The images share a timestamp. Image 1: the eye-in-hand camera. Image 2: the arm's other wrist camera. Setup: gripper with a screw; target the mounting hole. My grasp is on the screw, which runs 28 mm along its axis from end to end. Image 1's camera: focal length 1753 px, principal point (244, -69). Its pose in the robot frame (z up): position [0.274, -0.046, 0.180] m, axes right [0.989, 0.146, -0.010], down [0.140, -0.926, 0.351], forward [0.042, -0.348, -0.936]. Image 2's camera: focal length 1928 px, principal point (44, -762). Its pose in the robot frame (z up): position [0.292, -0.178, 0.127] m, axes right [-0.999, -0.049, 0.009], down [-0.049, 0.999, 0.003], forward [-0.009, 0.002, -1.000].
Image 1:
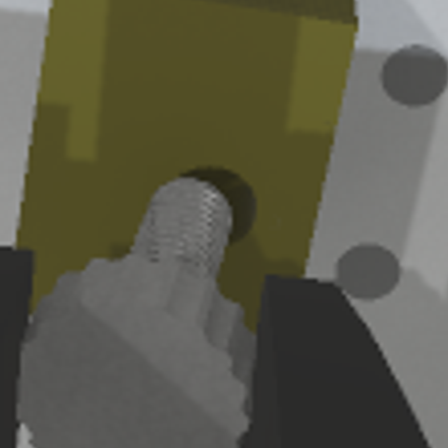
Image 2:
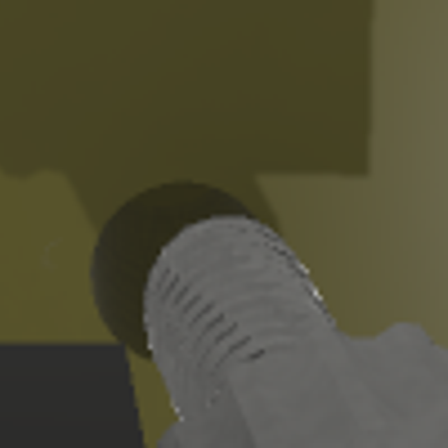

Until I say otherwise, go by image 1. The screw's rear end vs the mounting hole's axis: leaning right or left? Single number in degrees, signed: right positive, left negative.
-8
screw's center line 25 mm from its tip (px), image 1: (136, 377)

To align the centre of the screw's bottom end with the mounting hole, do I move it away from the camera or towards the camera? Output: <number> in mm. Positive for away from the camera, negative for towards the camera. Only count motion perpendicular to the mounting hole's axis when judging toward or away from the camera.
0
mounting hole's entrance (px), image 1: (209, 208)
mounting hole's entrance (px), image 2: (183, 274)
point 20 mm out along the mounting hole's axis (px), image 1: (203, 327)
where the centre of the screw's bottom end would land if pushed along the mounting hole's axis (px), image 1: (191, 204)
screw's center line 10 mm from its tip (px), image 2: (278, 415)
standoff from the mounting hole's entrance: 2 mm
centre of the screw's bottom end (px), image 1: (190, 213)
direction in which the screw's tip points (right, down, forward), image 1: [0.15, -0.38, 0.91]
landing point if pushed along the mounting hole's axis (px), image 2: (220, 279)

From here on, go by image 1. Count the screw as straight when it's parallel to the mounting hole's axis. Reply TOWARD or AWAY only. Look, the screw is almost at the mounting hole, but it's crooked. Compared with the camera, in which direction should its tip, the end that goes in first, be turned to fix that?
AWAY
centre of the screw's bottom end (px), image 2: (223, 297)

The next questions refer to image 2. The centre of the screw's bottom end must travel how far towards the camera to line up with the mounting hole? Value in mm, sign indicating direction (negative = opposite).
+1

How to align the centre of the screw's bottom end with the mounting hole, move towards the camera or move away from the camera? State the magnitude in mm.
towards, 1 mm
